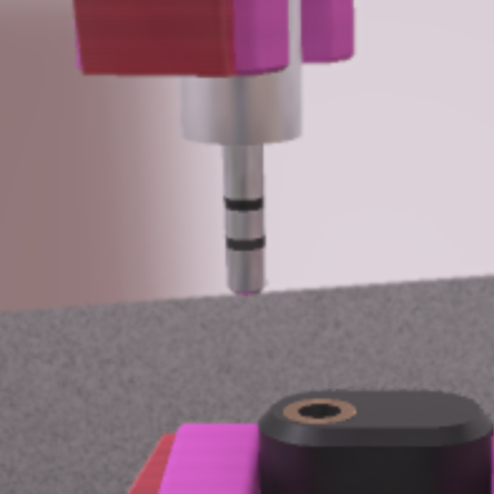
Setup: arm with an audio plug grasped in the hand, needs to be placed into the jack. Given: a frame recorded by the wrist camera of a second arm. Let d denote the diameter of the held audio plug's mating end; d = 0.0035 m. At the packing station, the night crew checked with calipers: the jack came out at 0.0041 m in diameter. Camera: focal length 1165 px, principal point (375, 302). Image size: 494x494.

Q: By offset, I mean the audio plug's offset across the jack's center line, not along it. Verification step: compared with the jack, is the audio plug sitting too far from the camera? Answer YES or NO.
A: NO
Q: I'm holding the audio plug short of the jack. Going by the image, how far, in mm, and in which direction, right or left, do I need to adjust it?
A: 6.3 mm, right
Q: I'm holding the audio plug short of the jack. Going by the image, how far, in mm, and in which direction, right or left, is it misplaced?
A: 6.3 mm, left
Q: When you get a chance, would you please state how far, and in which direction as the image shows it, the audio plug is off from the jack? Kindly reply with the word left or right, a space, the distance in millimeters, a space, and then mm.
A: left 6.3 mm
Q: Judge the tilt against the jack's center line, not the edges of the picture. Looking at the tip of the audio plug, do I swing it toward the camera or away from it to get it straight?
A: Toward
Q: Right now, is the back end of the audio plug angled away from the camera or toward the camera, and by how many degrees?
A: Toward the camera, 4 degrees
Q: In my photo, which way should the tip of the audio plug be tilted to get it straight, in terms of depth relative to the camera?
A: Toward the camera
